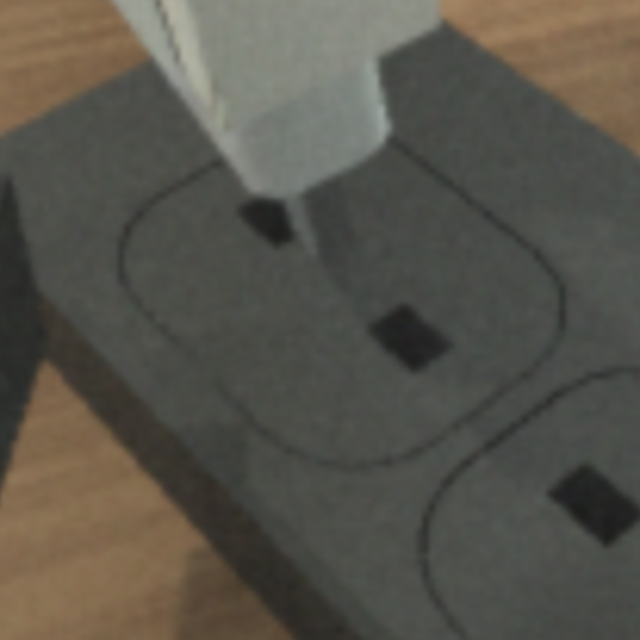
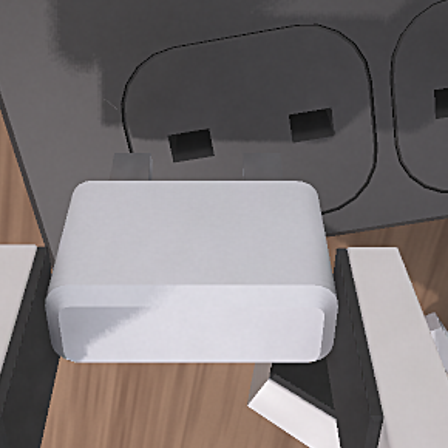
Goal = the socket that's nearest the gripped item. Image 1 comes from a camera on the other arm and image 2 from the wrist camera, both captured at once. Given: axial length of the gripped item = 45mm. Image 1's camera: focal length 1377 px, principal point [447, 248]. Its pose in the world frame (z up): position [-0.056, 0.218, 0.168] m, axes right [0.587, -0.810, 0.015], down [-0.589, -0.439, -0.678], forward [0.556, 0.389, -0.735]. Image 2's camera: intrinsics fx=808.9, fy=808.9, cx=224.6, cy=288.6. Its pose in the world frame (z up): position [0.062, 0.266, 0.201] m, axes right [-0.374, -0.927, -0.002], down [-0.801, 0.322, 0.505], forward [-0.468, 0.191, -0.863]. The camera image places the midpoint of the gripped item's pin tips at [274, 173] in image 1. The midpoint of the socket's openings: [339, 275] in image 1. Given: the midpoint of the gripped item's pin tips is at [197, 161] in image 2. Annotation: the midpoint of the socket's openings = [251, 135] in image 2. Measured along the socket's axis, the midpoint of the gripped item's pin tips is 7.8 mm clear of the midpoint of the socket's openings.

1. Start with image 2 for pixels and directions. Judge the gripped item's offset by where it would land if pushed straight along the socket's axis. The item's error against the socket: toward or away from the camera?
Away
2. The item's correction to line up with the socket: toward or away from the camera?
Toward
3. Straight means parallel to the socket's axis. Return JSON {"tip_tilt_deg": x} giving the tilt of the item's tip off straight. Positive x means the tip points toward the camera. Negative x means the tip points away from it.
{"tip_tilt_deg": 8}
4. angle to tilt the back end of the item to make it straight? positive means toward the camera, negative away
+8°
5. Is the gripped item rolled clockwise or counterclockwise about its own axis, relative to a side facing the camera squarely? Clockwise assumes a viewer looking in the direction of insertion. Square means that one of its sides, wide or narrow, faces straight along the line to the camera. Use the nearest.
Counterclockwise
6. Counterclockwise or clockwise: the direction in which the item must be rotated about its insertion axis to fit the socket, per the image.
counterclockwise
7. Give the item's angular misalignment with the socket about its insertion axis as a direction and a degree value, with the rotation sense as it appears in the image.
clockwise 11 deg
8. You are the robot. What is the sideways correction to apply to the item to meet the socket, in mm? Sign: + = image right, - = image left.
+9 mm
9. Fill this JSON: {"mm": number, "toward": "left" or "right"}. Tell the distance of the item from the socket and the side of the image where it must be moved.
{"mm": 9, "toward": "right"}
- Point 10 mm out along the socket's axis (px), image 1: [335, 207]
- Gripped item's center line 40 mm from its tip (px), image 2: [192, 310]
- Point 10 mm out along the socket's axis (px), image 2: [252, 155]
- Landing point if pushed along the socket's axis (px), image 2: [198, 145]
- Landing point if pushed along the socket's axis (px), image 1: [280, 226]
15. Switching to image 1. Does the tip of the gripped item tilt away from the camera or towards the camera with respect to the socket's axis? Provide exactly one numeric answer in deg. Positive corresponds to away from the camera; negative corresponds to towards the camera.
4
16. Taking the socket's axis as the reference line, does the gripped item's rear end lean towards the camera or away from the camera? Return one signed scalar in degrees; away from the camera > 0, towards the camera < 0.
-4
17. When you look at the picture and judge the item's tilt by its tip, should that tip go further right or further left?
The tip should go further left.
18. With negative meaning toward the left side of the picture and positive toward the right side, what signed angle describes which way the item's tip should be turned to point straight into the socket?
-7°
